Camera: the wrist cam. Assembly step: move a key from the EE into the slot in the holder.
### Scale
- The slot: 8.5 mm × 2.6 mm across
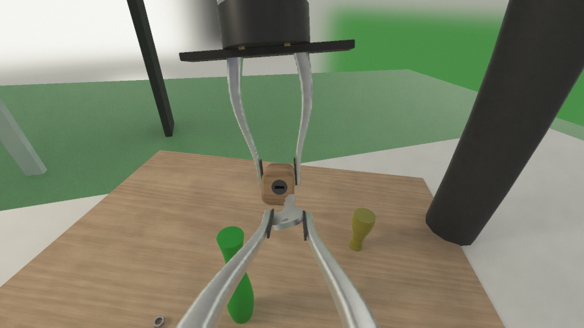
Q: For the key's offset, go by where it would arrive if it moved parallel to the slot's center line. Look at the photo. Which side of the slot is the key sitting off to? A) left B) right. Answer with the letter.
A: B
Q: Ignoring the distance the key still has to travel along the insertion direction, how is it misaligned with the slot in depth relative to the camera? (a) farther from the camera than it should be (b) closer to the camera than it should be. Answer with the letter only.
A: b
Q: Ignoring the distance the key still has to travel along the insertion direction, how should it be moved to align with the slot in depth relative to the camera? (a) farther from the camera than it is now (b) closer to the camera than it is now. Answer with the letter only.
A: a
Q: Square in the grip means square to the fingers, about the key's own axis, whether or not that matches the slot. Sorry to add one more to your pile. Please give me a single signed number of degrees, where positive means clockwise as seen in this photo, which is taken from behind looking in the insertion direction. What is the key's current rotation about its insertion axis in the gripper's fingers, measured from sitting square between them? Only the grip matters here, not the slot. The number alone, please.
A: -20
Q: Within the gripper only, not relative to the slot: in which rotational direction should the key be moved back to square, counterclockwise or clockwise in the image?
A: Clockwise
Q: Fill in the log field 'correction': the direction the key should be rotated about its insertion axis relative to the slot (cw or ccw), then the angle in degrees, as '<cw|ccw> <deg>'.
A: cw 19
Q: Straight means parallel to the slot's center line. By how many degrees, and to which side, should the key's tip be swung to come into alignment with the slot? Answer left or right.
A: 2 degrees, left
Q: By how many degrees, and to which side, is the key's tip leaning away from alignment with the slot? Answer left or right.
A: 2 degrees, right
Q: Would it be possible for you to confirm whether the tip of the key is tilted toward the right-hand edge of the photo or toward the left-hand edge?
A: It is tilted toward the right-hand edge.
